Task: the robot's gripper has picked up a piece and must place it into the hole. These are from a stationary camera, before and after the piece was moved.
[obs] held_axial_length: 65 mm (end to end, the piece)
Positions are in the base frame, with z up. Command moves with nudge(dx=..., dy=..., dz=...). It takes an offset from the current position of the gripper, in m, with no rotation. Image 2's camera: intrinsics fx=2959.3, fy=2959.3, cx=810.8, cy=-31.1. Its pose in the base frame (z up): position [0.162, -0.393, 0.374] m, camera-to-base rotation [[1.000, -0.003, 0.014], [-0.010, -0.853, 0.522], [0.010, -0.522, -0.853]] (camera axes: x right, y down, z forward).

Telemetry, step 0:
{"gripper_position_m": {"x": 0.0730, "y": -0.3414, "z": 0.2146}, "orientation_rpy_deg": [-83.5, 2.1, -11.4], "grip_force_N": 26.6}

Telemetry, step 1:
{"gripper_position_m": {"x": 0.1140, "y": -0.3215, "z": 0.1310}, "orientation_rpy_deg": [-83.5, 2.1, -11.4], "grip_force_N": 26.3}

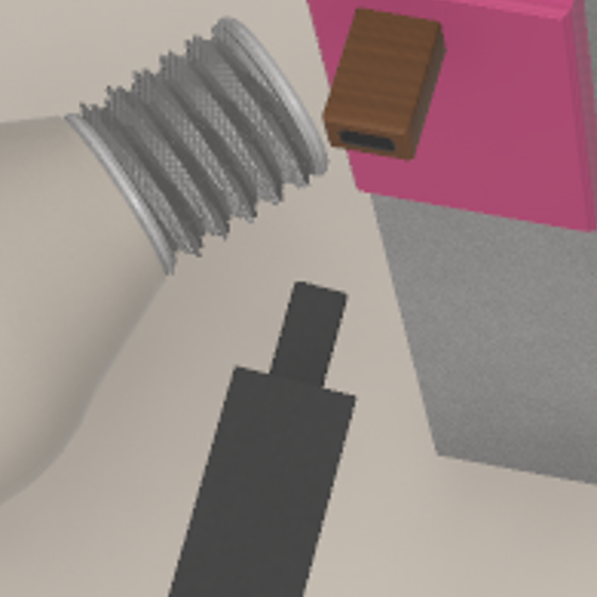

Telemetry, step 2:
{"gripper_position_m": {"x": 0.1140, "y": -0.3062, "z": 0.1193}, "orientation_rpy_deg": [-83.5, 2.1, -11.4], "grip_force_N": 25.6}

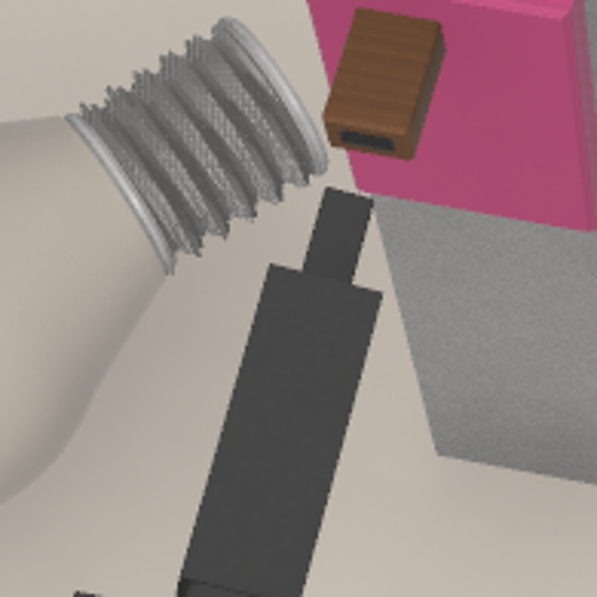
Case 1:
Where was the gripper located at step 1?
{"x": 0.1140, "y": -0.3215, "z": 0.1310}

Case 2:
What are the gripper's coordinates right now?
{"x": 0.1140, "y": -0.3062, "z": 0.1193}

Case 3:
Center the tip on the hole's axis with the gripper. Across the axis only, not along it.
nudge(dx=0.0008, dy=-0.0002, dz=0.0027)

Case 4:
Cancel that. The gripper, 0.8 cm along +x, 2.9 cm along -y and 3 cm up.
nudge(dx=0.0080, dy=-0.0290, dz=0.0300)
